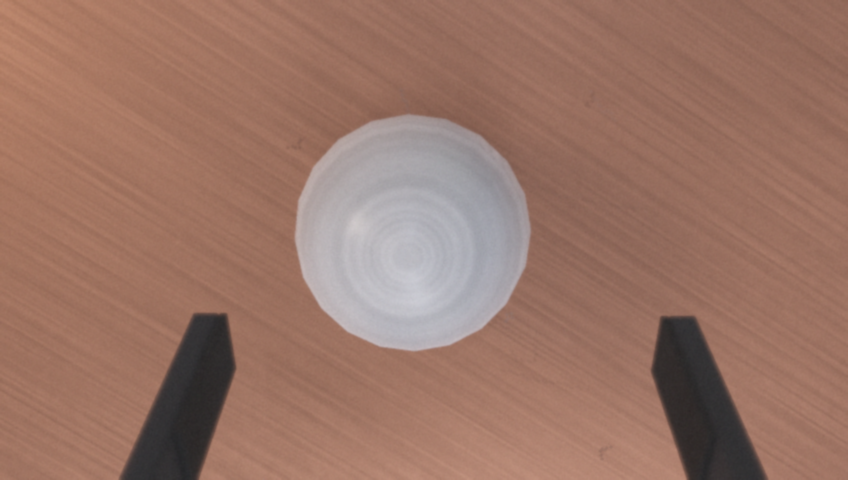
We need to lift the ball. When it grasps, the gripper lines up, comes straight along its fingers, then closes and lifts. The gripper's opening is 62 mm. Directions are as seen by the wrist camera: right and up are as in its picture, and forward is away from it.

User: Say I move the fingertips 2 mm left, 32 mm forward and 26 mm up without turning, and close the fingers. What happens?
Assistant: It's held firmly, and lifts cleanly.
